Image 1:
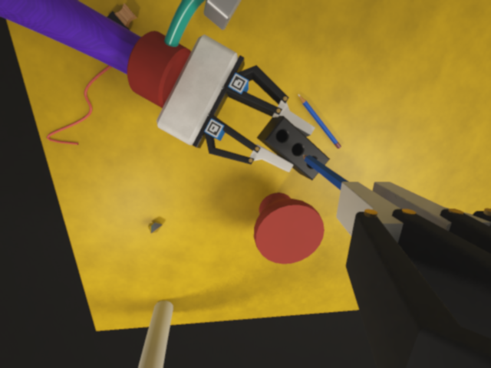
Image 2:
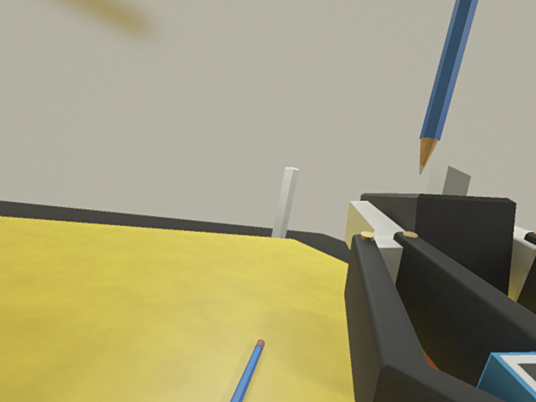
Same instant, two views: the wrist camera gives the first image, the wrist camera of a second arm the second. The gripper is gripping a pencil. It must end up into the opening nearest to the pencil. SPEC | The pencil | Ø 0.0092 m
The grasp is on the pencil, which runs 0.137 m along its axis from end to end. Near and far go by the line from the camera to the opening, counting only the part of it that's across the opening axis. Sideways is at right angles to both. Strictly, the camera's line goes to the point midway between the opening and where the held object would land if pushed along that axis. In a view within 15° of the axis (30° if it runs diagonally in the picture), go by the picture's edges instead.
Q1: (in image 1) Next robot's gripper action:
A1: Tilt the pencil's rear end 6° toward the top of the picture and 7° to the far side, pivoting on its leading end. Move the pencil 4.2 mm toward the top of the picture and 3.3 mm to the near side. Then push it straight in.
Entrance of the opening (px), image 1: [298, 149]
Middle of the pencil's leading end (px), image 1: [303, 155]
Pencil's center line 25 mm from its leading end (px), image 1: [310, 160]
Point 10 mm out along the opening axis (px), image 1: [301, 150]
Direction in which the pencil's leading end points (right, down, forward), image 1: [-0.05, -0.33, 0.94]
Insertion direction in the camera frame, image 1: [-0.20, -0.27, 0.94]
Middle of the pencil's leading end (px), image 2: [420, 174]
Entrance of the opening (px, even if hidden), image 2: [417, 194]
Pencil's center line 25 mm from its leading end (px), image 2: [433, 125]
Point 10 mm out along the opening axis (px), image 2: [418, 174]
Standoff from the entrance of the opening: 10.5 mm
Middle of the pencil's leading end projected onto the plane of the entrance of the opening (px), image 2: [418, 194]
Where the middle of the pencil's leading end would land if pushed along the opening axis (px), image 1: [299, 154]
